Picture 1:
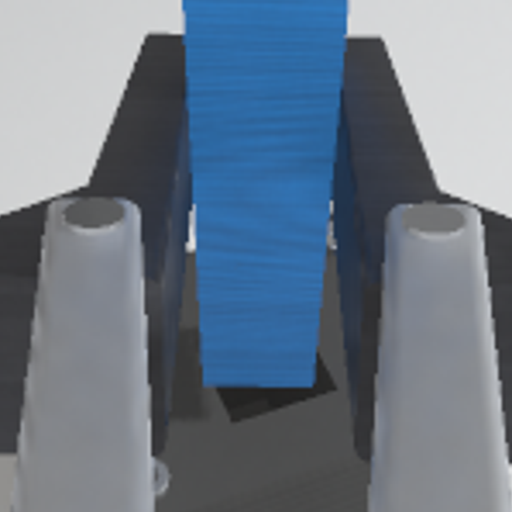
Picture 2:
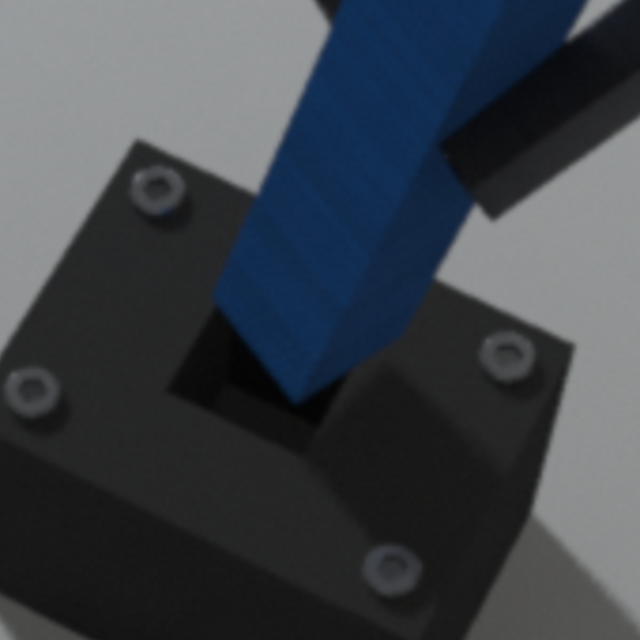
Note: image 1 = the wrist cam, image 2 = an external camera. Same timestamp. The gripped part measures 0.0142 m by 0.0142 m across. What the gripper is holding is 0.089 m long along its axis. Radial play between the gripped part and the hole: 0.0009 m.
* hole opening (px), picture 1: (262, 359)
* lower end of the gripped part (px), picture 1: (258, 337)
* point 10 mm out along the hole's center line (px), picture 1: (271, 316)
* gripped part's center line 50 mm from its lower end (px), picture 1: (263, 101)
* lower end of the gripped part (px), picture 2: (306, 316)
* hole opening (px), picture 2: (268, 363)
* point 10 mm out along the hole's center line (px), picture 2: (272, 318)
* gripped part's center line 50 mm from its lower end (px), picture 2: (428, 72)
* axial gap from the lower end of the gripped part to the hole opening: 9.5 mm
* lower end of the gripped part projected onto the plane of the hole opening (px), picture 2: (301, 359)
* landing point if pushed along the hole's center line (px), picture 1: (249, 377)
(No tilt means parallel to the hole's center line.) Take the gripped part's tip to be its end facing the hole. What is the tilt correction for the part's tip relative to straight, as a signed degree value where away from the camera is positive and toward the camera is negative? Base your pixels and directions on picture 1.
-8°
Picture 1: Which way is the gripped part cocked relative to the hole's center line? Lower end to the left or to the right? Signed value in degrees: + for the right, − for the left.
5
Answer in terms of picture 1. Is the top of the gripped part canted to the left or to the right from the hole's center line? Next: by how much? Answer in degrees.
left, 5°
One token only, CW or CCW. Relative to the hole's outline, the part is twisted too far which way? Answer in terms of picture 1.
CW
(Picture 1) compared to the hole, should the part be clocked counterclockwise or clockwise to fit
counterclockwise
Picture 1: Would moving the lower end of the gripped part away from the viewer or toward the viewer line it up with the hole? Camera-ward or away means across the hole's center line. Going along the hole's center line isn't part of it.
away
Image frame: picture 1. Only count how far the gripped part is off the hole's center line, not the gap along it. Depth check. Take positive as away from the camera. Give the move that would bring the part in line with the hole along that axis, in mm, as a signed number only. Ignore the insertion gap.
+3.4
